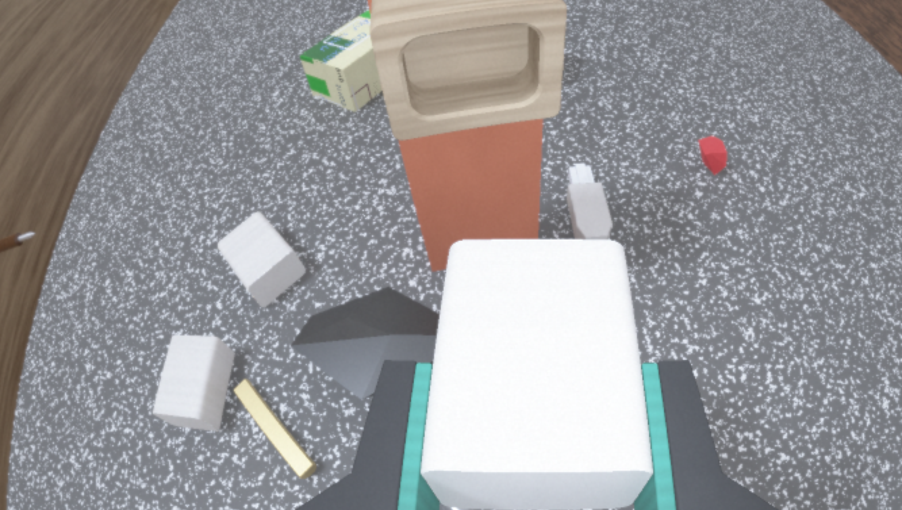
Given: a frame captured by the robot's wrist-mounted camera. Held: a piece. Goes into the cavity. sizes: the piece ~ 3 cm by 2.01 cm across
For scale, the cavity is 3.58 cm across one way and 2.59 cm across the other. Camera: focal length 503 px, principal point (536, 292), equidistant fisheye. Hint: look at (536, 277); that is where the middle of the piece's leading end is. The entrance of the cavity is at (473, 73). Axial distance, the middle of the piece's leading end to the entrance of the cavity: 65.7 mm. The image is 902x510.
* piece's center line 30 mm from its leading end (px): (536, 433)
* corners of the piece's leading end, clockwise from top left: (447, 238), (626, 238), (612, 310), (460, 310)
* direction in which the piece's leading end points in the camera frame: [0.00, -0.78, 0.63]
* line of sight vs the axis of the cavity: 34°
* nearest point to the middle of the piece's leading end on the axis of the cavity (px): (527, 278)
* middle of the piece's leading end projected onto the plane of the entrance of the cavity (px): (480, 73)

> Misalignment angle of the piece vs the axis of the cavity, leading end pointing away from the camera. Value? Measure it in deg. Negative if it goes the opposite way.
10

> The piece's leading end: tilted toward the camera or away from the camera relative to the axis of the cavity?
away

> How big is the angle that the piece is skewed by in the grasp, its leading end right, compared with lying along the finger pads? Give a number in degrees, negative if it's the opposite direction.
0

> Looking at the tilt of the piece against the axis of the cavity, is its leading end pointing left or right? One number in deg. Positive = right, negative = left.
12
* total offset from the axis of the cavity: 2 mm
